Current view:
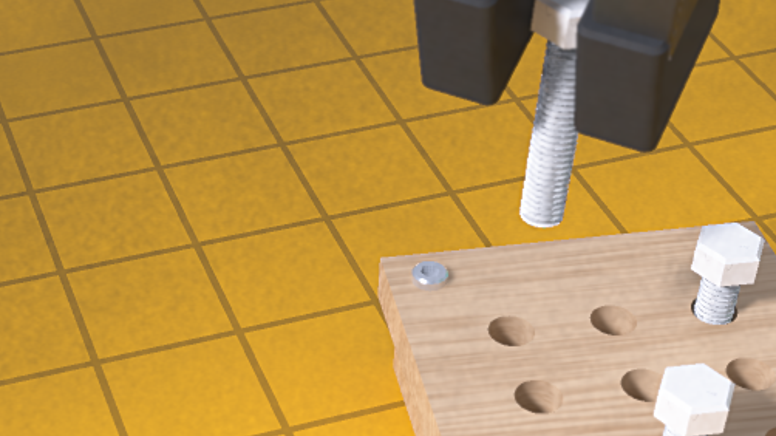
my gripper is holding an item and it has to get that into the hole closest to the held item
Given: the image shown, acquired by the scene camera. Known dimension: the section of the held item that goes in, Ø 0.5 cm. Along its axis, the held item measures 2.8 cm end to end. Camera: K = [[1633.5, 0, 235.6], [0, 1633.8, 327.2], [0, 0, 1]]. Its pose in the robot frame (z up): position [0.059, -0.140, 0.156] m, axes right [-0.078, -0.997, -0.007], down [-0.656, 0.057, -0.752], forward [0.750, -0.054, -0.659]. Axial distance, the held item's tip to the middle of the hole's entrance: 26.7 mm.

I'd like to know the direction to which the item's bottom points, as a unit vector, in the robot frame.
[0.01, 0.02, -1.00]
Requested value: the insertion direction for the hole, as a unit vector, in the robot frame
[0.00, 0.00, -1.00]
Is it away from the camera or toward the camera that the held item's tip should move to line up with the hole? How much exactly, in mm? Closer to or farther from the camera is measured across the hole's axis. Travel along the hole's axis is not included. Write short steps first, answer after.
Bottom at (541, 215), hole at (538, 396)
Gap along the axis ≈ 26.7 mm
Pushed straight in, it lands at (516, 388)
Its miss has a component of 5.3 px away from the camera
Scale that way ≈ 5.52 px/mm
Offset = 5.3 / 5.52 = 1.0 mm
Final answer: toward, 1.0 mm
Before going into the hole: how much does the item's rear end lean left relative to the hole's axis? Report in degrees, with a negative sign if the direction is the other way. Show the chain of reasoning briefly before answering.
Bottom at (541, 215)
20 mm back along its center line: (567, 63)
If it were straight, that would be at (563, 62)
The difference has a component of 3.9 px right
At about 9.72 px/mm, that's 3.9 / 9.72 = 0.4 mm
Its rear end leans asin(0.4 / 20) = 1° that way, so its bottom points left
Final answer: -1
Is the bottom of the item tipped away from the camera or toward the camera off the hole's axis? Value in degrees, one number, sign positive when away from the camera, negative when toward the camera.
0
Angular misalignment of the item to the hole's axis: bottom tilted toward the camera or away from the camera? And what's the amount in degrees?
0°
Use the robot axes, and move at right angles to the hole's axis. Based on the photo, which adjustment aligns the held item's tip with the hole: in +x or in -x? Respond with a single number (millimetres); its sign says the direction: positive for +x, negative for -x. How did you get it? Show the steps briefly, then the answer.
Move right ≈ 2.9 mm, along [-0.31, -0.95, 0.00]
Move away from the camera ≈ -1.0 mm, along [0.95, -0.31, 0.00]
x: 2.9 × -0.31 + -1.0 × 0.95 = -1.8 mm
Final answer: -1.8
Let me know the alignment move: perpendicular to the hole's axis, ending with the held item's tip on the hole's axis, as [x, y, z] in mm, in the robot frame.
[-1.8, -2.4, 0.0]
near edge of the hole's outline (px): (536, 413)
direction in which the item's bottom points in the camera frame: [-0.01, 0.75, 0.67]
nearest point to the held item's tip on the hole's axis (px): (566, 223)
